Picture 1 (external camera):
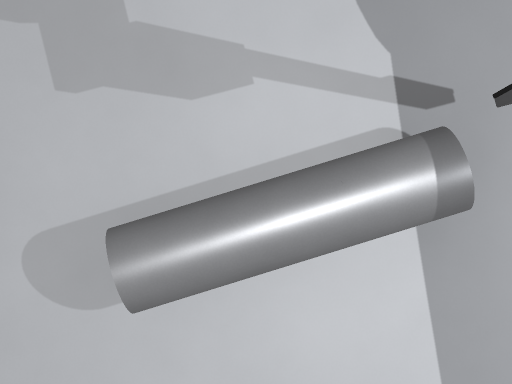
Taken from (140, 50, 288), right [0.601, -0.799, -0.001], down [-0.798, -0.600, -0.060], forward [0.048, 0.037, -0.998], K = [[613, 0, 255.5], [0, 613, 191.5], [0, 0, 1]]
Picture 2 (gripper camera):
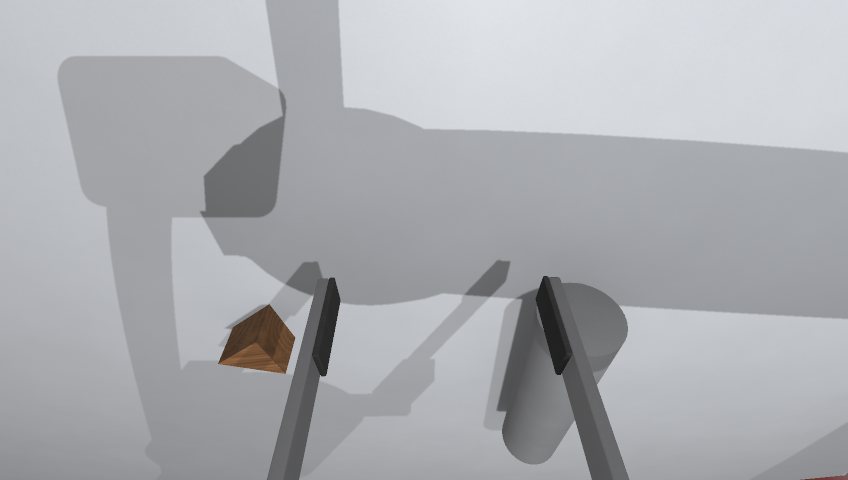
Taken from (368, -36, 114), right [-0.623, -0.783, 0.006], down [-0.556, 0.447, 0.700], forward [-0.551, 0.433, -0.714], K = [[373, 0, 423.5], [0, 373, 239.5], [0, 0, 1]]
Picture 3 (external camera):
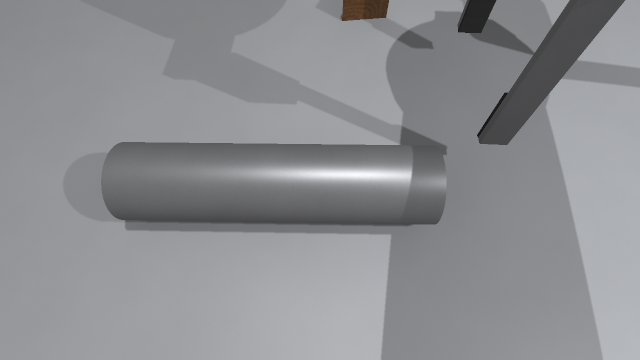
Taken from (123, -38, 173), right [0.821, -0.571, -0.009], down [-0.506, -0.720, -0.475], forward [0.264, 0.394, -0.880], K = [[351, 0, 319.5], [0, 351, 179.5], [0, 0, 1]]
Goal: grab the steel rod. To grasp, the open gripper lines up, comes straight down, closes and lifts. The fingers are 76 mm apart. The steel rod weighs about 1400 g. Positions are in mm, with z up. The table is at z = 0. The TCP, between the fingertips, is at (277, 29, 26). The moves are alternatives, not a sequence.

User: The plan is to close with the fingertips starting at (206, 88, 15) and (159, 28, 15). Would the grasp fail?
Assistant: Yes

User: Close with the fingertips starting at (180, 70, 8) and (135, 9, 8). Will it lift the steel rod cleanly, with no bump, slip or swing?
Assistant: Yes

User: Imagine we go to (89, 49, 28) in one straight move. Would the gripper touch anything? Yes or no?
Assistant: Yes

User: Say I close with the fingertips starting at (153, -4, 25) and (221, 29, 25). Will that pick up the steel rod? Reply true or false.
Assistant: false

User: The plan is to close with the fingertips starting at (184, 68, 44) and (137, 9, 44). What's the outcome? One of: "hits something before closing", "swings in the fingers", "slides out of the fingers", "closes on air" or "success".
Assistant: closes on air

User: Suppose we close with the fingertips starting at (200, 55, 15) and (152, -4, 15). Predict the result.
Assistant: It swings in the fingers, since they grip too far from its center of mass.

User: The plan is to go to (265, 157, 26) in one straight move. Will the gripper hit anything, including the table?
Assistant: No.

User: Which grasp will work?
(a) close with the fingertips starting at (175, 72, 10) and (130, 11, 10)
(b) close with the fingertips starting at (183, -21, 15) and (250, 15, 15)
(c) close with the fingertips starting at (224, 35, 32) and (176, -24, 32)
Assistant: (a)

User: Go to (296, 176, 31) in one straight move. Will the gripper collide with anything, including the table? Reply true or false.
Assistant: false

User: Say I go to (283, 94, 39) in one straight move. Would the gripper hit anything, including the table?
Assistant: No.
